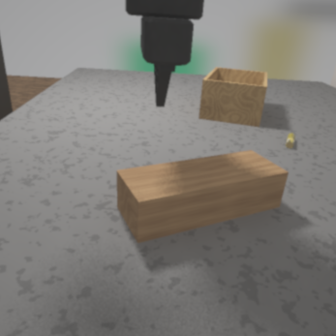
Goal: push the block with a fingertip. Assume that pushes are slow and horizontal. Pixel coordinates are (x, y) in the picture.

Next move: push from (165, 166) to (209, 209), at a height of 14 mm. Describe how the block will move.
It slides, and turns counterclockwise by about 45° (seen from above).
